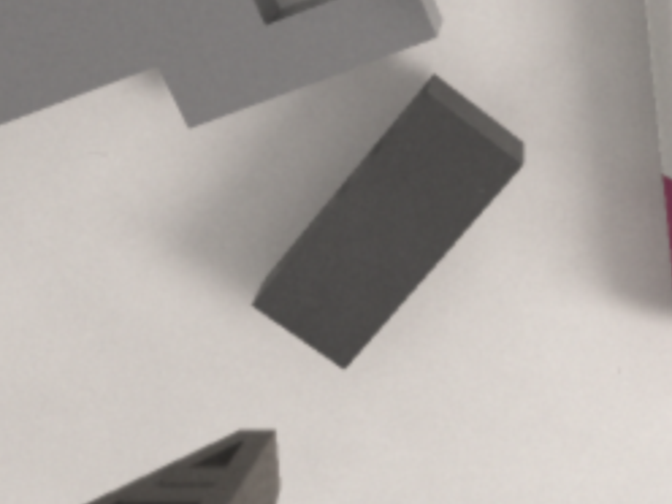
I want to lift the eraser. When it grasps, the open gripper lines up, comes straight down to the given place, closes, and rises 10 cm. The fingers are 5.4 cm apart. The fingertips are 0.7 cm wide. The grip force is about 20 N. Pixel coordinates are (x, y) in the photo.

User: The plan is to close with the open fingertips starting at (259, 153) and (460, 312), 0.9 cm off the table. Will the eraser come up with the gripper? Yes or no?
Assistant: Yes
